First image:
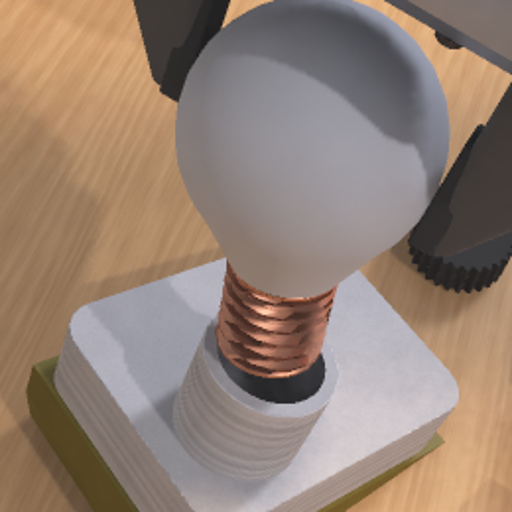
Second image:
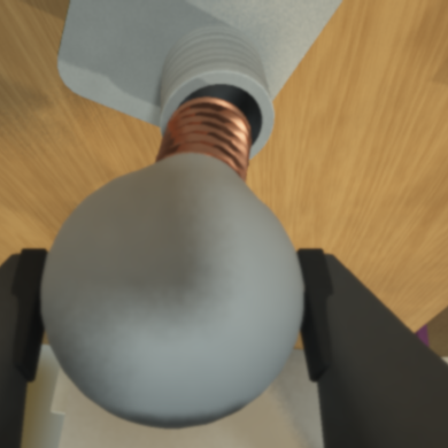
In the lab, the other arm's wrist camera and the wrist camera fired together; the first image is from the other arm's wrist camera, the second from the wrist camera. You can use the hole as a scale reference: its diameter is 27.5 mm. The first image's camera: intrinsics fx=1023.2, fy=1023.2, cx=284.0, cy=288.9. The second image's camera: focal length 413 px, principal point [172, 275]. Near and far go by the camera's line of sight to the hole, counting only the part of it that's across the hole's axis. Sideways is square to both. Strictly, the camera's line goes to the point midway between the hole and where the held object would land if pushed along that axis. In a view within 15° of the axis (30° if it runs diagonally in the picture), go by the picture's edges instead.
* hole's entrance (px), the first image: [272, 357]
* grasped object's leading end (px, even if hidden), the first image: [268, 341]
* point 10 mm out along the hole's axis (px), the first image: [285, 331]
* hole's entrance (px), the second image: [216, 127]
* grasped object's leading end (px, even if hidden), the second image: [209, 135]
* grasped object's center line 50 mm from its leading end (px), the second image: [179, 265]
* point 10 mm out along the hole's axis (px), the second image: [219, 147]
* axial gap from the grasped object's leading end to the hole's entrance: 3.9 mm
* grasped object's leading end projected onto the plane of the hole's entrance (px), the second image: [208, 127]
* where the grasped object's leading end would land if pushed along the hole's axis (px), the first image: [262, 351]
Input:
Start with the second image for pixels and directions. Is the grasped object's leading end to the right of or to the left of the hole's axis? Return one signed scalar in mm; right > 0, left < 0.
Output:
-2.5
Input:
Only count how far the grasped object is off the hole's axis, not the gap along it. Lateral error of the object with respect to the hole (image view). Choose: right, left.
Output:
Left
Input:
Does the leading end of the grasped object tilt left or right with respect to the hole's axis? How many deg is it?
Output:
right, 11°
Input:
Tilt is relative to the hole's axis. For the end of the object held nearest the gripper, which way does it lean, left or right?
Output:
left
